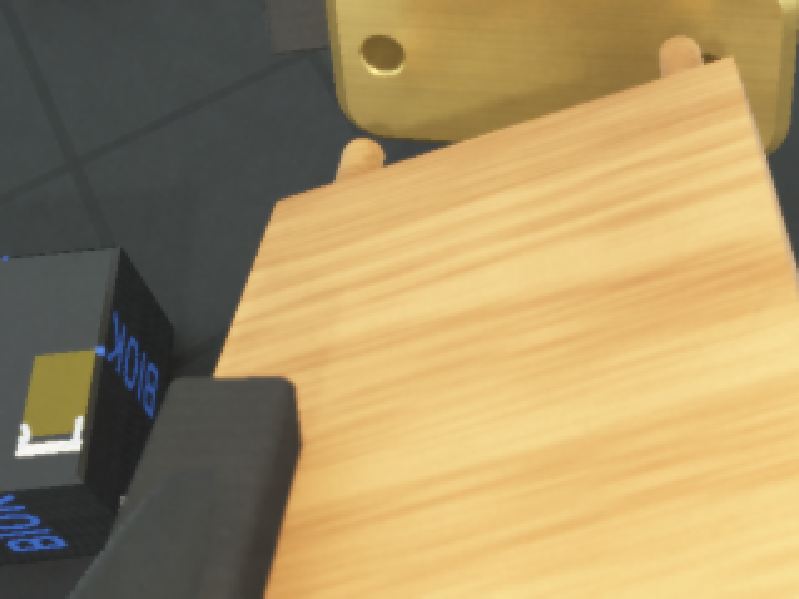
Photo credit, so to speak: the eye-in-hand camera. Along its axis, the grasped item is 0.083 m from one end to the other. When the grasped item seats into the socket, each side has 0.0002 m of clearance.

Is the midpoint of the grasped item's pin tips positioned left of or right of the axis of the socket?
left

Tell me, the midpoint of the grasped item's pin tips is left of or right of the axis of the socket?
left

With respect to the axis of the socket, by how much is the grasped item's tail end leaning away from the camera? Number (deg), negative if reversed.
-7

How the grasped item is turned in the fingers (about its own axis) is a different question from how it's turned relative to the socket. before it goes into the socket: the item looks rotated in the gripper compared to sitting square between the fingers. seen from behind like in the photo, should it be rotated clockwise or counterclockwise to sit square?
clockwise

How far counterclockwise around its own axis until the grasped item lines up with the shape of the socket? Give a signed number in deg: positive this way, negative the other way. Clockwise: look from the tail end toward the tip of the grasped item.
-19

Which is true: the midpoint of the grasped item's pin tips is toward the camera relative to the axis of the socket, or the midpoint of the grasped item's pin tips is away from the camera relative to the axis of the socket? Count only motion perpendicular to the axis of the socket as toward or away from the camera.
away

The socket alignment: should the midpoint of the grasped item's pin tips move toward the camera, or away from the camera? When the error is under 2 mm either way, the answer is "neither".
toward

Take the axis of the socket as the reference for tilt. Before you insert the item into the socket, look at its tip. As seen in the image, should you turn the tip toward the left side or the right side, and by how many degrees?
The right side, 6 degrees

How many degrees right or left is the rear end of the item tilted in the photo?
6° right.
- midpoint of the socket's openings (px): (542, 65)
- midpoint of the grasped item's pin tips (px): (519, 104)
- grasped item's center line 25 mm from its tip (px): (512, 222)
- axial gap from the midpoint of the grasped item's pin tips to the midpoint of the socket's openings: 5.8 mm
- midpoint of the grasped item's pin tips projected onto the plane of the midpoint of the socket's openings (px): (527, 77)
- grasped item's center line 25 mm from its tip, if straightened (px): (479, 240)
